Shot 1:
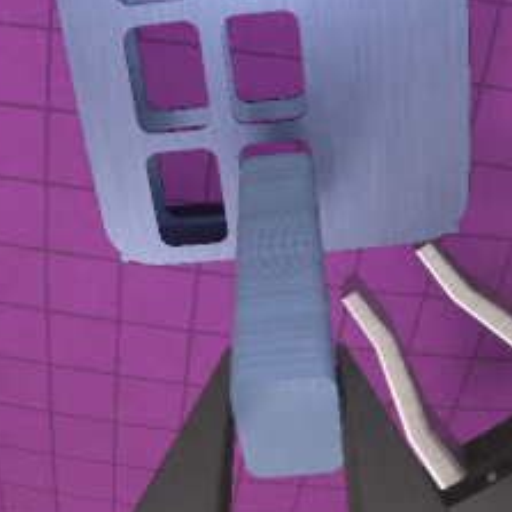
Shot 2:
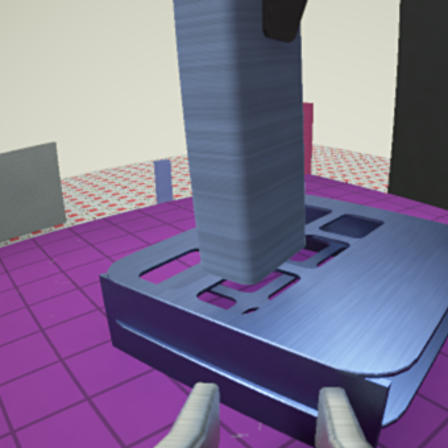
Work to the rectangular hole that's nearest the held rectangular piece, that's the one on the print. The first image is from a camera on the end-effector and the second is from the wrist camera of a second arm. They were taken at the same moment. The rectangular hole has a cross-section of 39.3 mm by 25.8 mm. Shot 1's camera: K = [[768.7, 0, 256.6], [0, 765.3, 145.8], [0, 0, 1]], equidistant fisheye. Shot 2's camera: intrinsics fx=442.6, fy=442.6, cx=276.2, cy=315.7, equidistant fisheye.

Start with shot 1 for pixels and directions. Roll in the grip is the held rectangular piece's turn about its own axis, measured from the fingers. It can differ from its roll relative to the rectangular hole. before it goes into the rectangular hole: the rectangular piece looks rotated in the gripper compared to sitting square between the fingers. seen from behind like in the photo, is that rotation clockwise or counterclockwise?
counterclockwise
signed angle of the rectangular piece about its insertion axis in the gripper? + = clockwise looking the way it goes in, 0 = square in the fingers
-4.9°
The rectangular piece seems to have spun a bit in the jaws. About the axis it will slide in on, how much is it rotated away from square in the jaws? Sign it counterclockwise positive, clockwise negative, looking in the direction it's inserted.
4.9°
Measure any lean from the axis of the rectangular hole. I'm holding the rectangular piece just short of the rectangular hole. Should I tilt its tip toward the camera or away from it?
Away from the camera.
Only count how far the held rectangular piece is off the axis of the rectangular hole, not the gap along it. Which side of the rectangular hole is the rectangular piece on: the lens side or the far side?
the lens side
